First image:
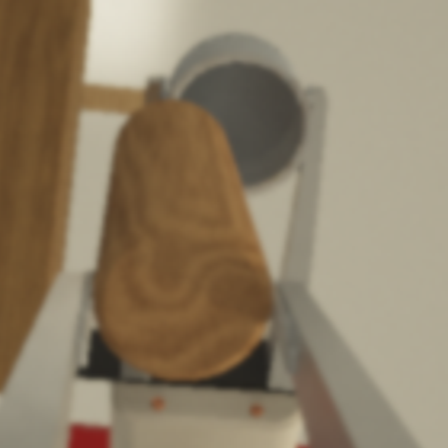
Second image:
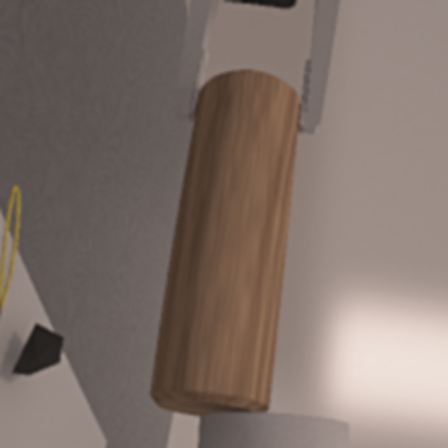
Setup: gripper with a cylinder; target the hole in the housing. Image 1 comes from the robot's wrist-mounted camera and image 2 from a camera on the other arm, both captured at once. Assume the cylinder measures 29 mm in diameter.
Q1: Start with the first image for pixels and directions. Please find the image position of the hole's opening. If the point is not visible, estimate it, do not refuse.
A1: [237, 126]
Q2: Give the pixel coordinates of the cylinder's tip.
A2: [170, 154]
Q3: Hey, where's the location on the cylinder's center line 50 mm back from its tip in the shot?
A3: [176, 216]
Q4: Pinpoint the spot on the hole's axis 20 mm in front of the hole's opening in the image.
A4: [240, 148]
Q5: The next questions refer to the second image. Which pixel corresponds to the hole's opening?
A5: [274, 421]
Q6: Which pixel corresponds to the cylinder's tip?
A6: [208, 410]
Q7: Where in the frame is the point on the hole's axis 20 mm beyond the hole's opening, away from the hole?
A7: [277, 345]
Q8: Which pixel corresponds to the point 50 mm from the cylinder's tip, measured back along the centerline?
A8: [232, 223]
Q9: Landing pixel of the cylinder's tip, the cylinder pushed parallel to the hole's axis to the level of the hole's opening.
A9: [208, 414]
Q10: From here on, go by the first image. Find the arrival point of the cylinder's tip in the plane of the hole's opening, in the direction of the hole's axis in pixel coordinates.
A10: [170, 152]
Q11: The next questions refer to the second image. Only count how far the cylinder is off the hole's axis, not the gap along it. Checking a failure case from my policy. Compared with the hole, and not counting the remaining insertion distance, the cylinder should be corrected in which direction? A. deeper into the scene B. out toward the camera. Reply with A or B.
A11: A
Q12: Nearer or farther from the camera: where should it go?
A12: farther
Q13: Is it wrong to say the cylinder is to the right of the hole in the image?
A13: Yes
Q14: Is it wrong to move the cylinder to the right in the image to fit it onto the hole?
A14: No
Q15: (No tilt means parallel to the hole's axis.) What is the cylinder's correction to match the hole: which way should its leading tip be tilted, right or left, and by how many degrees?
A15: Right, 4 degrees
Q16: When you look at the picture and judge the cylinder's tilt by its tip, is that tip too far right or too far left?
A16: The tip is too far left.
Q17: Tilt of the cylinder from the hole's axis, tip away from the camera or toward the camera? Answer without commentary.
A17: toward
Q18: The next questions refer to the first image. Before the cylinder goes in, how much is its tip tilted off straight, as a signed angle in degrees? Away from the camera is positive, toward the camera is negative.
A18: +2°
